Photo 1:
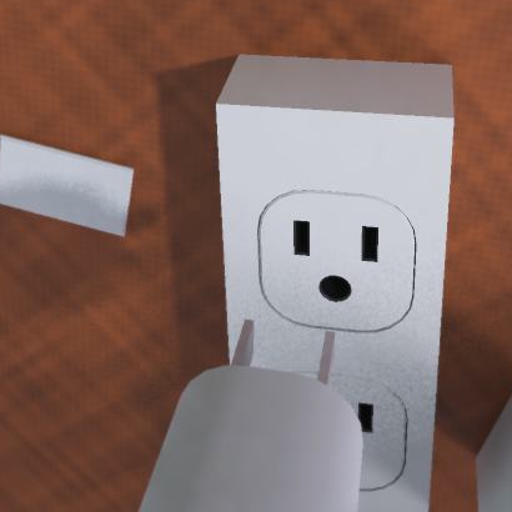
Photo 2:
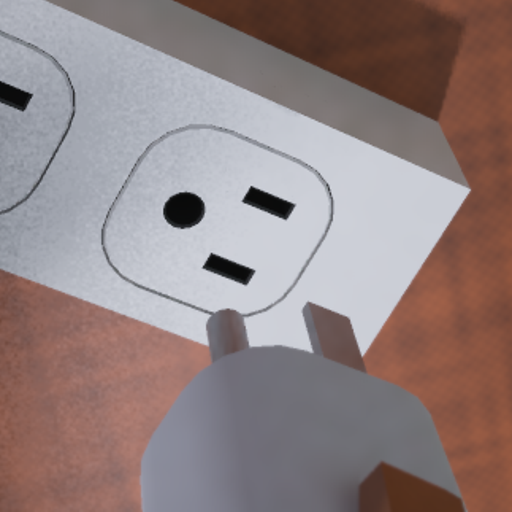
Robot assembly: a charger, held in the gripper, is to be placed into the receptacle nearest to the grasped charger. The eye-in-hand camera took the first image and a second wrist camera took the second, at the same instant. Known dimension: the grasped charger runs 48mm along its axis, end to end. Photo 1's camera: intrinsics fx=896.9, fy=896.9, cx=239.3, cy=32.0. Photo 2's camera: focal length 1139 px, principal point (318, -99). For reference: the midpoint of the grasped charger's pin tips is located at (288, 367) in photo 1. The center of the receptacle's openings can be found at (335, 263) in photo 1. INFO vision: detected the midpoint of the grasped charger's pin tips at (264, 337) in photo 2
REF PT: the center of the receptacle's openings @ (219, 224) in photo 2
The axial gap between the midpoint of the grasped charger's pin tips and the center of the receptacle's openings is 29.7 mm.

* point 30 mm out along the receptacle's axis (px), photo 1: (316, 382)
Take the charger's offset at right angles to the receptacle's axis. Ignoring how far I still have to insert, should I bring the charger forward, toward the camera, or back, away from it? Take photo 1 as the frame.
I should bring it back.
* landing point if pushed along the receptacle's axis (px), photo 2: (245, 205)
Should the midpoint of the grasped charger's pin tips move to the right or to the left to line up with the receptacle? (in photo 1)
right
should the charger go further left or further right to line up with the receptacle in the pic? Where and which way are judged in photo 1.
further right
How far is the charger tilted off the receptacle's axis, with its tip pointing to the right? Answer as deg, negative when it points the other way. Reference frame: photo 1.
1
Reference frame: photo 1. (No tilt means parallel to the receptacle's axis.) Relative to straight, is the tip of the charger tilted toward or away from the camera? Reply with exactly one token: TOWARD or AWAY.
AWAY
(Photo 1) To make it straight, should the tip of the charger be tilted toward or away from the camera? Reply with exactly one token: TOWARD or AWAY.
TOWARD
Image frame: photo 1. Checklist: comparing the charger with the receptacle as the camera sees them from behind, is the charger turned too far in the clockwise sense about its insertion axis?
Yes
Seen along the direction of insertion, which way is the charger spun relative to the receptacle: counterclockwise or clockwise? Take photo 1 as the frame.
It's spun clockwise.
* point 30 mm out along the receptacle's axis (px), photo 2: (233, 361)
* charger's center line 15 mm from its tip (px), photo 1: (272, 438)
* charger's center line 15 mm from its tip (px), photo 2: (284, 427)
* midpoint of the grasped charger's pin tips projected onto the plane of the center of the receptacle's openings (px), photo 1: (311, 252)
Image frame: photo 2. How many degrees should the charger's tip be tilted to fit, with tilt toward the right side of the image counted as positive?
3°
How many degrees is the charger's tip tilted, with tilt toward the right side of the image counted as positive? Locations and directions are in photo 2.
-3°
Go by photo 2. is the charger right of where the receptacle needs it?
yes
